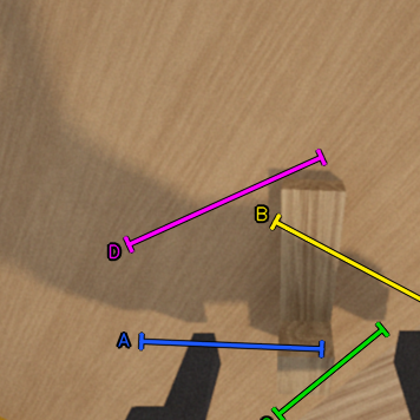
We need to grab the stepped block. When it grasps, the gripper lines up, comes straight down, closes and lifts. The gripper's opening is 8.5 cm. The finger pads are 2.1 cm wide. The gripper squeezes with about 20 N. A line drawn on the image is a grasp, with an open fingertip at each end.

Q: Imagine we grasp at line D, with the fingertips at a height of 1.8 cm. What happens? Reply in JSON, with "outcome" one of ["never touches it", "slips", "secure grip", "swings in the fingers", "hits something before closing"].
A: {"outcome": "never touches it"}
